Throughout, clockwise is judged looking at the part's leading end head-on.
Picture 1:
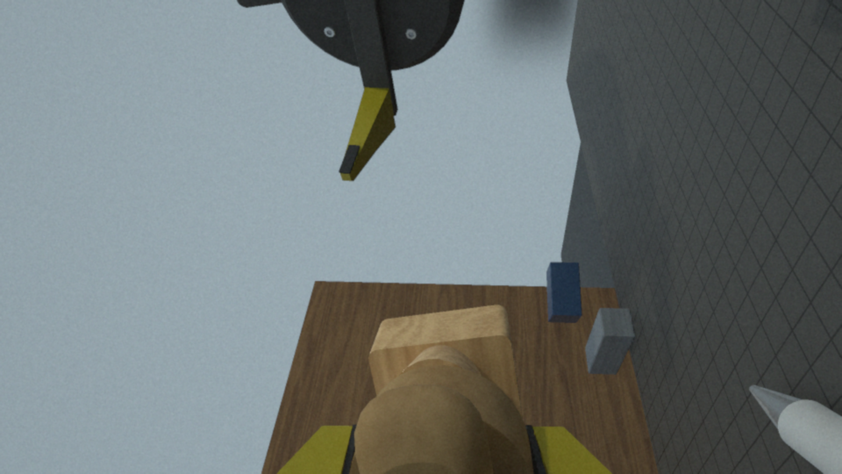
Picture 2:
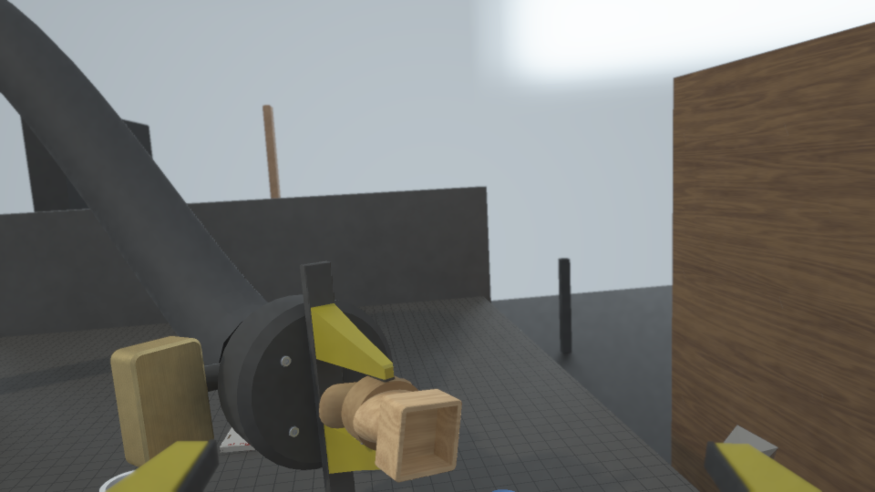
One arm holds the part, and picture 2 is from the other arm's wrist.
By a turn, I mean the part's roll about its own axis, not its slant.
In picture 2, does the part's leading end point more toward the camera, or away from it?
Toward
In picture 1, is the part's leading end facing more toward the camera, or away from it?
Away
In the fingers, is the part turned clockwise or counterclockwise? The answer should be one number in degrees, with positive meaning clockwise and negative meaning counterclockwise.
10
